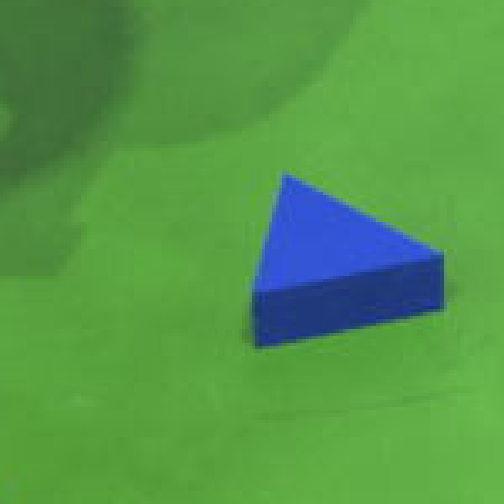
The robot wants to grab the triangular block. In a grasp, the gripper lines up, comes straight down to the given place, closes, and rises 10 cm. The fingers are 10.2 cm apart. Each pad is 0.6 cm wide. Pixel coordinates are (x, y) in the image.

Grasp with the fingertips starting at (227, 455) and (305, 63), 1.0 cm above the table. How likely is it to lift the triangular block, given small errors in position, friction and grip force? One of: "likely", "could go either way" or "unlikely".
could go either way
